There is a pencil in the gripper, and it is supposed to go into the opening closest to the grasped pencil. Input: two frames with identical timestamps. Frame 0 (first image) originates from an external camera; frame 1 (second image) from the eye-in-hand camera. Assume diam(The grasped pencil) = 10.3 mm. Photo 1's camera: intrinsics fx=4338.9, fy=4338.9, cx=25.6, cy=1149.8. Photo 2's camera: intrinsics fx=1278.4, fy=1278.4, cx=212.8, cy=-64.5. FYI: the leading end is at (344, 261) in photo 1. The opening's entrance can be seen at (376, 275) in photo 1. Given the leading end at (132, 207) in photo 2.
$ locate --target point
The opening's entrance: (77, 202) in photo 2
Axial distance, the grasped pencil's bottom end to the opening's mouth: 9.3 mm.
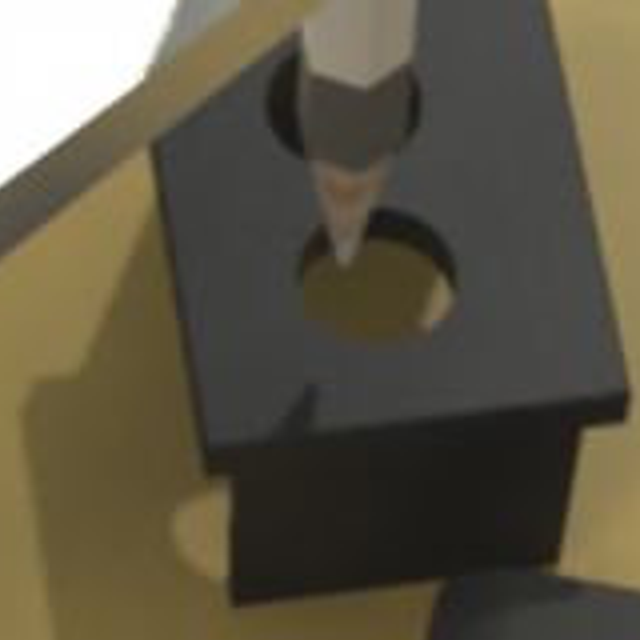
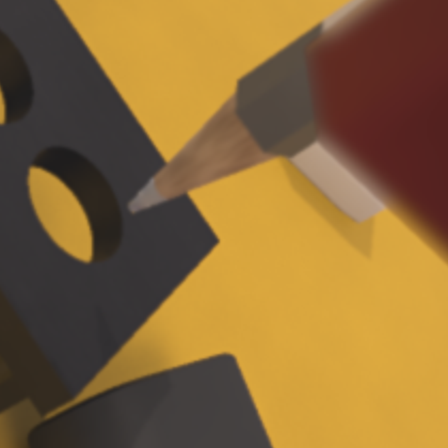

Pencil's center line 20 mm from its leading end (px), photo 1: (351, 134)
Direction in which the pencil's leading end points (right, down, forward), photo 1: [0.04, 0.38, 0.92]
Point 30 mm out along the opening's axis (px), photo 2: (258, 83)
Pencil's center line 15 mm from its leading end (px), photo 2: (224, 146)
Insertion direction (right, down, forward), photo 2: [-0.73, 0.54, 0.43]
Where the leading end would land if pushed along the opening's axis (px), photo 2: (77, 242)
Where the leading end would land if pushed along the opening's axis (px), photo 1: (340, 314)
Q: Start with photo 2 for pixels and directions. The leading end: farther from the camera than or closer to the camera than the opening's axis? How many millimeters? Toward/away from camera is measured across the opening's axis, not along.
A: 3.9 mm closer
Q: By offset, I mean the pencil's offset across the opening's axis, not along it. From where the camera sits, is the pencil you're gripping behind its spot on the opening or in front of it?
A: In front
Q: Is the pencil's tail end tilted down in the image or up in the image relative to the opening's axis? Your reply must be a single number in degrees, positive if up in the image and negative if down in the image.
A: 1
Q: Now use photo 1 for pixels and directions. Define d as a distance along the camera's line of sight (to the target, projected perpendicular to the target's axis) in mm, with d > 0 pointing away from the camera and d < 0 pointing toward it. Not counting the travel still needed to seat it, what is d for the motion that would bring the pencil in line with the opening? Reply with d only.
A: 4.6
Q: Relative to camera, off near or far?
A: Near
